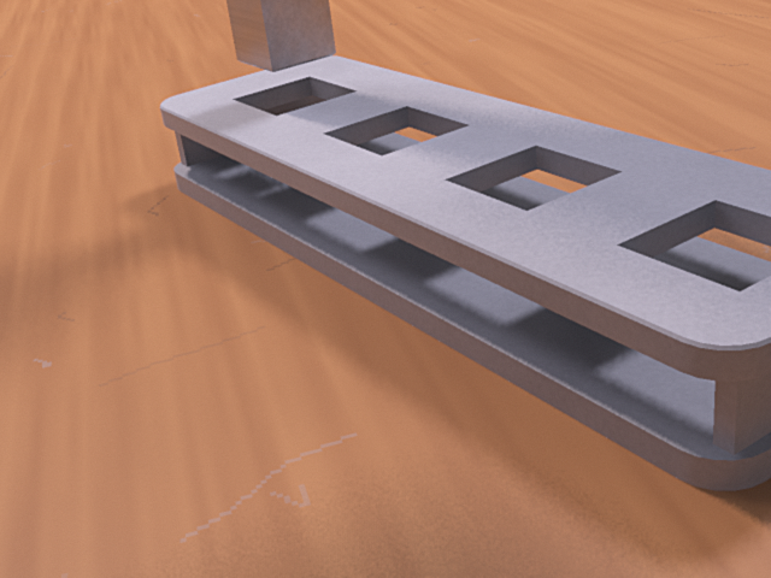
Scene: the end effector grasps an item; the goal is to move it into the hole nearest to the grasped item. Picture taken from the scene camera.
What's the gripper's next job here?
It's lined up and straight, so push it straight in.

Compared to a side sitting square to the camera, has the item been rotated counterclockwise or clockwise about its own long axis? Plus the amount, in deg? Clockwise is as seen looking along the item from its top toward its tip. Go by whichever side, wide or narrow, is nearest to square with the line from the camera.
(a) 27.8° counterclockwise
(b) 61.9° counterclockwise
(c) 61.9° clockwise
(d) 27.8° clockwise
a

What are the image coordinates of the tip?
x=286, y=58

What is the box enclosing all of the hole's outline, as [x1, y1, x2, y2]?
[231, 76, 357, 116]

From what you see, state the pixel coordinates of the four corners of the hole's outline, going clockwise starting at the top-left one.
x=231, y=99, x=309, y=76, x=357, y=91, x=276, y=116

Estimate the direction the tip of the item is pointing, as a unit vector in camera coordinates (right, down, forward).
[0.12, 0.88, 0.45]

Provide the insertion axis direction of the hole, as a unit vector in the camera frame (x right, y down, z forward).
[0.12, 0.88, 0.45]

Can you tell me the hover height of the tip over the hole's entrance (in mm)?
8.0

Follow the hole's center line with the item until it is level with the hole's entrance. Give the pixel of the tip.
x=292, y=96

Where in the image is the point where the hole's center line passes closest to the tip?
x=287, y=57
